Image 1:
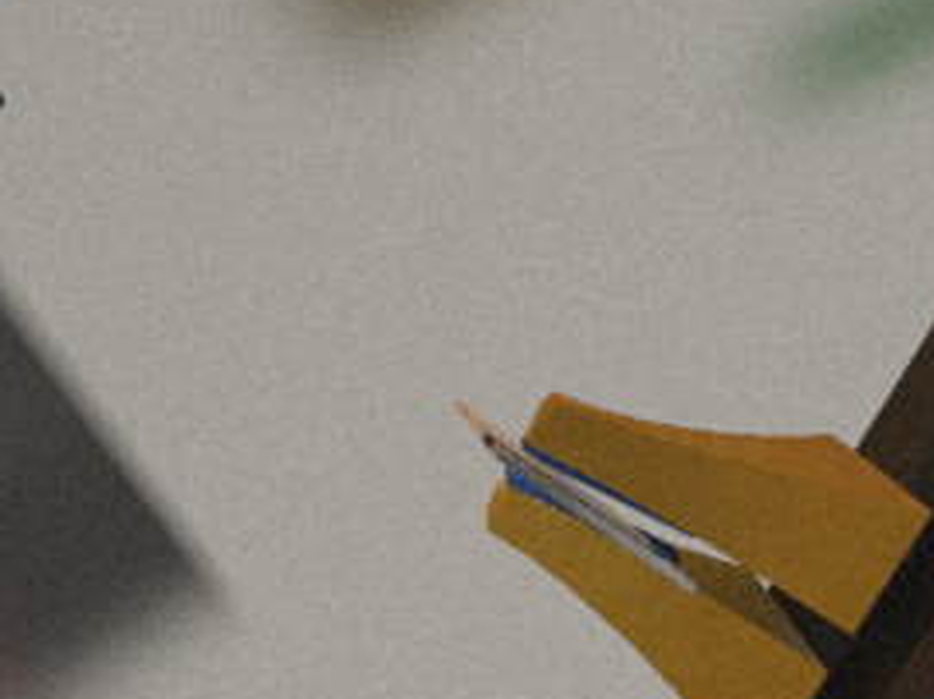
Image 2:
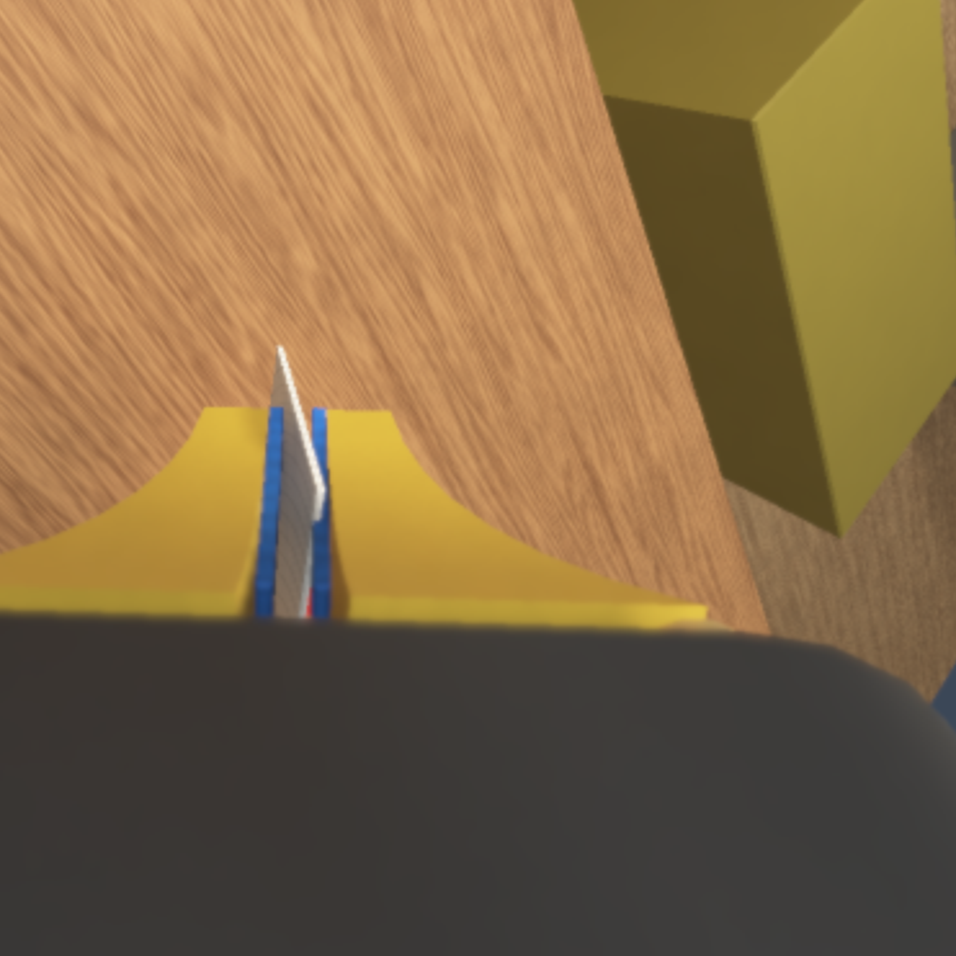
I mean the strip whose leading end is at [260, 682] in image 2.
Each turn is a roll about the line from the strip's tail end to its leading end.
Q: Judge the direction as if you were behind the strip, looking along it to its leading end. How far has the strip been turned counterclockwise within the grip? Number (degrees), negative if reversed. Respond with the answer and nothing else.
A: 9
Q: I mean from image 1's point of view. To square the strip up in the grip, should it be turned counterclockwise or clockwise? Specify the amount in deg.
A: 9° counterclockwise
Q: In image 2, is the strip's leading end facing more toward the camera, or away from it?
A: Away
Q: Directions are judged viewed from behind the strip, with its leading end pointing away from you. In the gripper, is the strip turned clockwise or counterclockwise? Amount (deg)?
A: 9° counterclockwise
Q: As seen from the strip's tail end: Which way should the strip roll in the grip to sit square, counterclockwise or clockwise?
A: Clockwise
